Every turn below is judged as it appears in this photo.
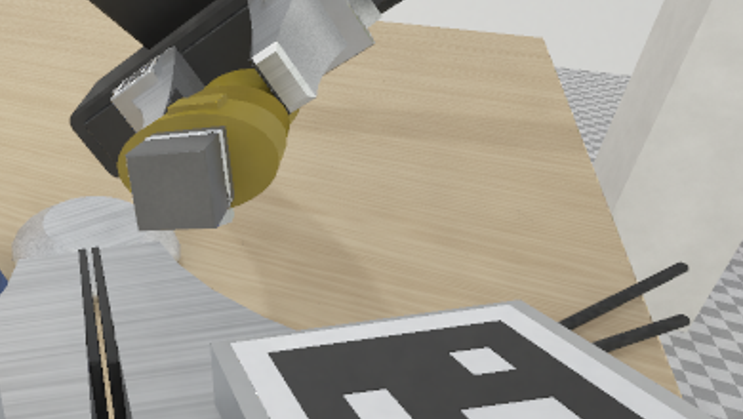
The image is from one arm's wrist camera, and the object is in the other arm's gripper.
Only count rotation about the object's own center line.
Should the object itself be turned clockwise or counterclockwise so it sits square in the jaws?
counterclockwise
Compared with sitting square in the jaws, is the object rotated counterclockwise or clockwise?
clockwise
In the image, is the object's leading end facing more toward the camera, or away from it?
toward
